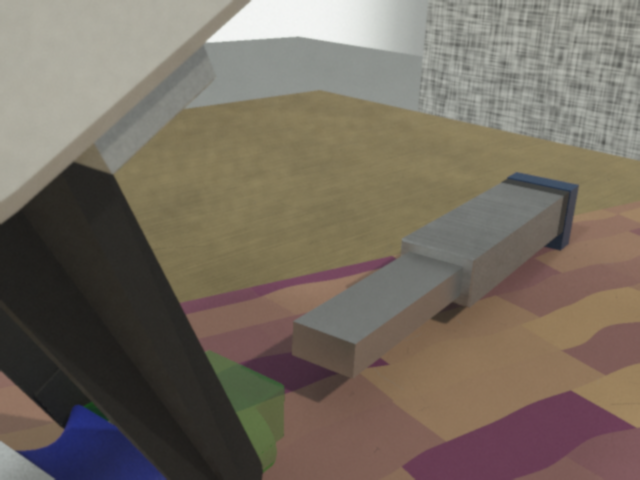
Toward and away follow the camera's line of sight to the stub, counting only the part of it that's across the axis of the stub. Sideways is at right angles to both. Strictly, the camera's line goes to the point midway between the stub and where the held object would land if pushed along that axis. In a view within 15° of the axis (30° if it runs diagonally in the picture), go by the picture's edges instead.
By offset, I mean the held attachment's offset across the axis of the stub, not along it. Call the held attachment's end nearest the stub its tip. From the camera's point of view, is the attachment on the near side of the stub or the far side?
The far side.
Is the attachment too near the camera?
No
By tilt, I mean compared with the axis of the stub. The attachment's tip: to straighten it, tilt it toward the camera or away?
Away, by 4°.
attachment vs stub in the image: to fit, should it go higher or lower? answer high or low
low
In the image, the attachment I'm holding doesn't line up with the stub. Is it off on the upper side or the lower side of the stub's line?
upper
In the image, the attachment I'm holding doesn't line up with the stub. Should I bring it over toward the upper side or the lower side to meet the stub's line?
lower
